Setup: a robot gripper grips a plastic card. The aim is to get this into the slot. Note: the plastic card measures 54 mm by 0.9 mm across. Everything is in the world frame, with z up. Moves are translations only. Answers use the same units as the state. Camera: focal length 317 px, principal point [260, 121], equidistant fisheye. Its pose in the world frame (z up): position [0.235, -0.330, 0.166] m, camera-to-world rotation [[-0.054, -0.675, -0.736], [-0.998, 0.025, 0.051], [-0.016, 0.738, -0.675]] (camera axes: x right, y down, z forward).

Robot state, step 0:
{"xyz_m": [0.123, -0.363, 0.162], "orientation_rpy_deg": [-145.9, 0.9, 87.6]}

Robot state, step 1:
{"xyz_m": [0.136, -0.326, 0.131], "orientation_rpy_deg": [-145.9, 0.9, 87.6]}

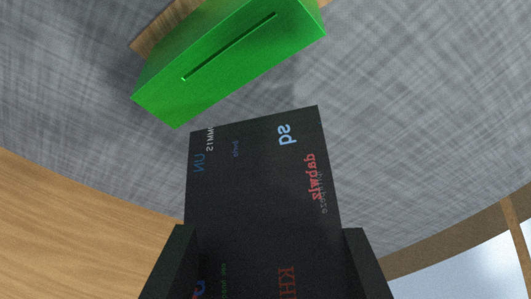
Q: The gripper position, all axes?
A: [0.136, -0.326, 0.131]

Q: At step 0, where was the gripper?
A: [0.123, -0.363, 0.162]
